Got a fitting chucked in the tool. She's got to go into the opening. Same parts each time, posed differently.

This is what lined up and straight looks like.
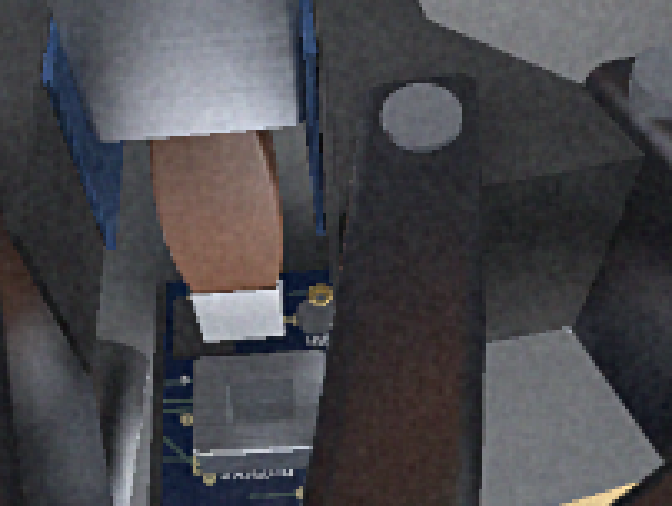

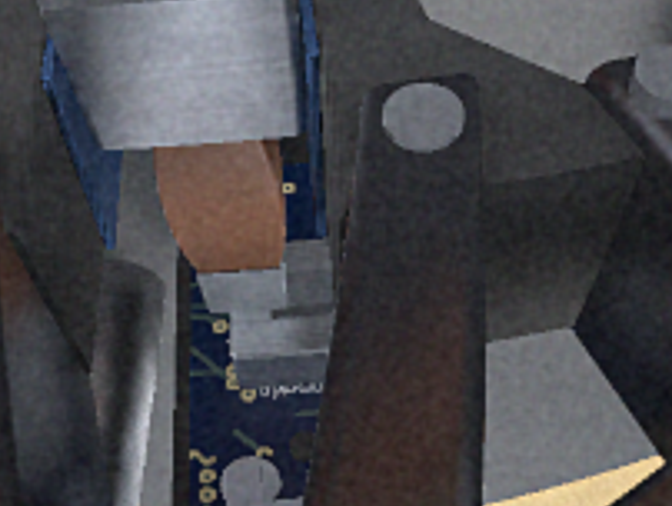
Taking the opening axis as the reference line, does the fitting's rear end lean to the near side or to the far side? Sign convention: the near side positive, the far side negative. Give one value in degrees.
6
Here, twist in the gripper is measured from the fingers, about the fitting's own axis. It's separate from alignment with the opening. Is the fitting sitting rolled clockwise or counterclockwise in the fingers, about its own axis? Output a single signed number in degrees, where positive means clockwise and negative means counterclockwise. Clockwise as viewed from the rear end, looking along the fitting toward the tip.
1
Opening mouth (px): [309, 293]
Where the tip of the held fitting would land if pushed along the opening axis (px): [248, 291]
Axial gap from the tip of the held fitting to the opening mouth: 0.5 mm

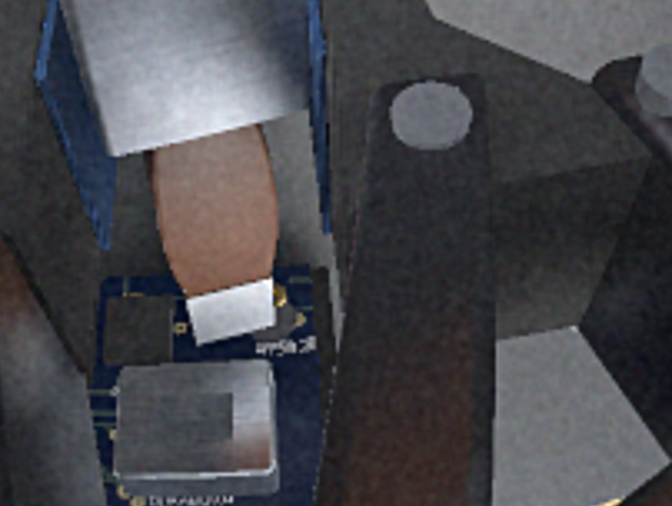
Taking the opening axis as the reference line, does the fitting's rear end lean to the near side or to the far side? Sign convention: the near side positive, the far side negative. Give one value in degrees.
1
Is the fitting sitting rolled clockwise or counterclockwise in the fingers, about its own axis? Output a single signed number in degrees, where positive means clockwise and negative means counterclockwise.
-13
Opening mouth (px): [193, 417]
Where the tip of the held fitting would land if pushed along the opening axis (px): [238, 352]
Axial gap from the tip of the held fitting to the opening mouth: 10.9 mm

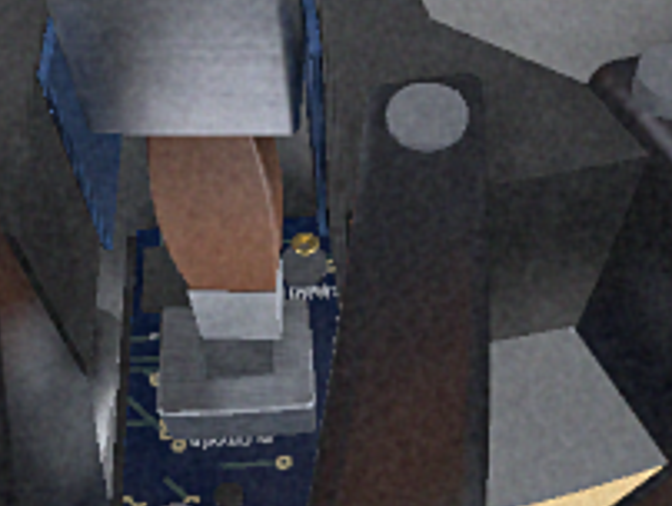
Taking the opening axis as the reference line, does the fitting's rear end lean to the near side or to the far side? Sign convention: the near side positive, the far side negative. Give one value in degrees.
0
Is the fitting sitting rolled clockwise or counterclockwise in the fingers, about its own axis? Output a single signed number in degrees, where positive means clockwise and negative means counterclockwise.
7
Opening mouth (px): [234, 355]
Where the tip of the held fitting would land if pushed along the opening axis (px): [250, 353]
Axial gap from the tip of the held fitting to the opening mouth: 10.3 mm

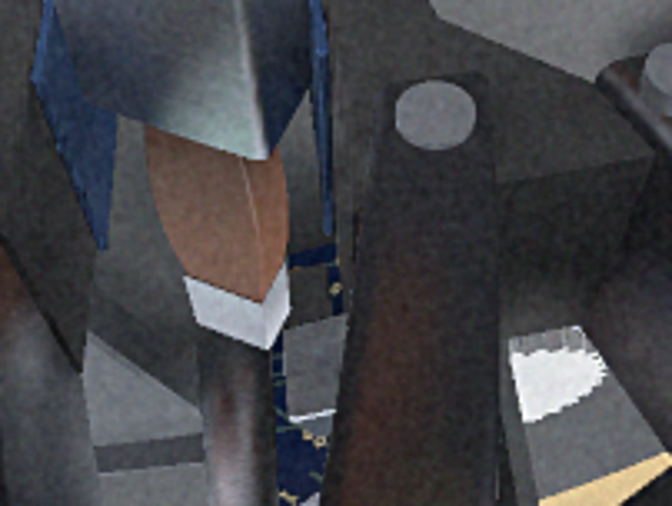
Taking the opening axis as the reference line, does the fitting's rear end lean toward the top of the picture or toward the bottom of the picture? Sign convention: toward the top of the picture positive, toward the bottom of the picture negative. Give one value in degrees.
0
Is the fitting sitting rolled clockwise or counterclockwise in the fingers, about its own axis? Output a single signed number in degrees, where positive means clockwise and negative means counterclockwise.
28
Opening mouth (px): [345, 359]
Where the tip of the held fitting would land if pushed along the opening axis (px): [337, 398]
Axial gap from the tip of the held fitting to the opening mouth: 31.4 mm

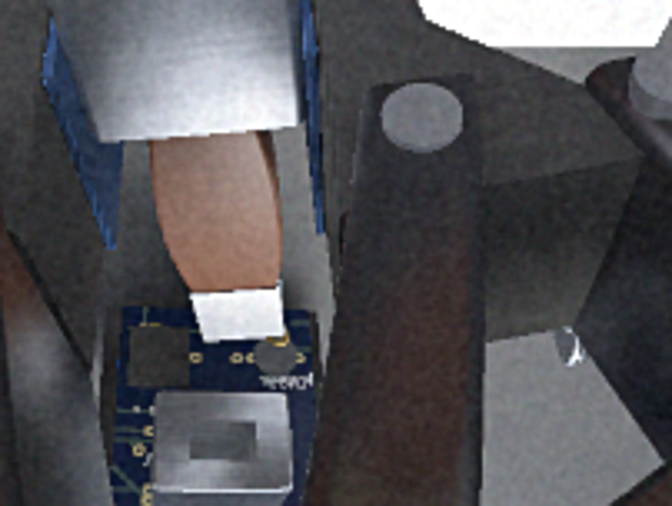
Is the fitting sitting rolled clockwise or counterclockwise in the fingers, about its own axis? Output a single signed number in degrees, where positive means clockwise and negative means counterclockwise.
0
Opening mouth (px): [223, 440]
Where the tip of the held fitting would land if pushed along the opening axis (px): [220, 407]
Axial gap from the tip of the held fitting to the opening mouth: 29.6 mm
